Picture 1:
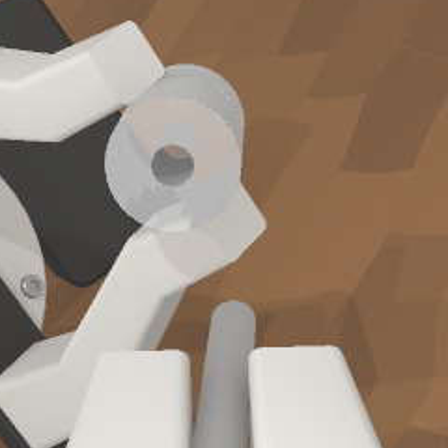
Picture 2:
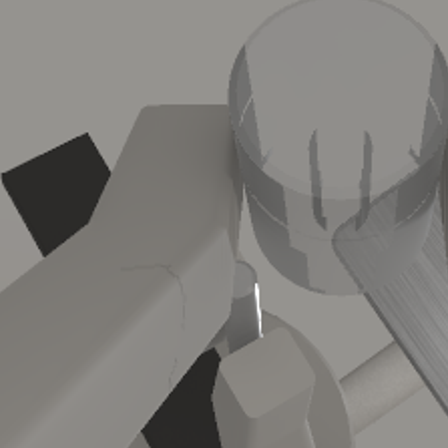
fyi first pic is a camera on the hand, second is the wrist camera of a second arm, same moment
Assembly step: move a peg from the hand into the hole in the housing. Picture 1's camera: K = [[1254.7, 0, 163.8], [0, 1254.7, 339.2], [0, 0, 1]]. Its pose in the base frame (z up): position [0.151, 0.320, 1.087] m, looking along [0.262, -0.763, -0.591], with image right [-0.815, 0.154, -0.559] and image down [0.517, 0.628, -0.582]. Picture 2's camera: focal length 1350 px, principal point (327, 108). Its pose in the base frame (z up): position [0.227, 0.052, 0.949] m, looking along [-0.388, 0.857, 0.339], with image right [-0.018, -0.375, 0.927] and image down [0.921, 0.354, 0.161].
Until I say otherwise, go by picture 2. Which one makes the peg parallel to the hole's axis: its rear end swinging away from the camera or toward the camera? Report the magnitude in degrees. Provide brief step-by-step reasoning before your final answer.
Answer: Tip at (237, 277)
30 mm back along its center line: (245, 342)
If it were straight, that would be at (252, 333)
The difference has a component of 8.2 px toward the camera
At about 6.68 px/mm, that's 8.2 / 6.68 = 1.2 mm
Its rear end leans asin(1.2 / 30) = 2° that way, so its tip points away from the camera
Final answer: away, 2°
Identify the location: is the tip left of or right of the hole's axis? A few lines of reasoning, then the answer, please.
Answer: Tip at (237, 277), hole at (341, 207)
Gap along the axis ≈ 34.0 mm
Pushed straight in, it lands at (213, 188)
Its miss has a component of 123.7 px left
Scale that way ≈ 9.66 px/mm
Offset = 123.7 / 9.66 = 12.8 mm
Final answer: left
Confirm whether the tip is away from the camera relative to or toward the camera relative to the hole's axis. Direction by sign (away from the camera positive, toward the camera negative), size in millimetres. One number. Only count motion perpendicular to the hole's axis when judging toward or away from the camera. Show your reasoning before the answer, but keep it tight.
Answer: Tip at (237, 277), hole at (341, 207)
Gap along the axis ≈ 34.0 mm
Pushed straight in, it lands at (213, 188)
Its miss has a component of 37.6 px away from the camera
Scale that way ≈ 9.13 px/mm
Offset = 37.6 / 9.13 = 4.1 mm
Final answer: 4.1
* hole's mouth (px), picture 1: (172, 165)
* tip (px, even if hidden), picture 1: (233, 319)
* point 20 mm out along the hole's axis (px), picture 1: (161, 203)
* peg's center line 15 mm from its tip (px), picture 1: (227, 376)
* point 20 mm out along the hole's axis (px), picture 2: (341, 262)
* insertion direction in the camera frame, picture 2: [-0.01, -0.39, -0.92]
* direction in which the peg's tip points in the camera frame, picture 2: [0.02, -0.43, -0.90]
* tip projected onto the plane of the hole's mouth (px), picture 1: (239, 236)
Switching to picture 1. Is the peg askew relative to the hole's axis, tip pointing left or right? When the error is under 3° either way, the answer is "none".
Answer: none
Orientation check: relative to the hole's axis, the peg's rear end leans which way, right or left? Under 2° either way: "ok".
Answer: ok
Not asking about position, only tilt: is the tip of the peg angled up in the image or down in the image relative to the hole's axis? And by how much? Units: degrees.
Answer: up, 3°
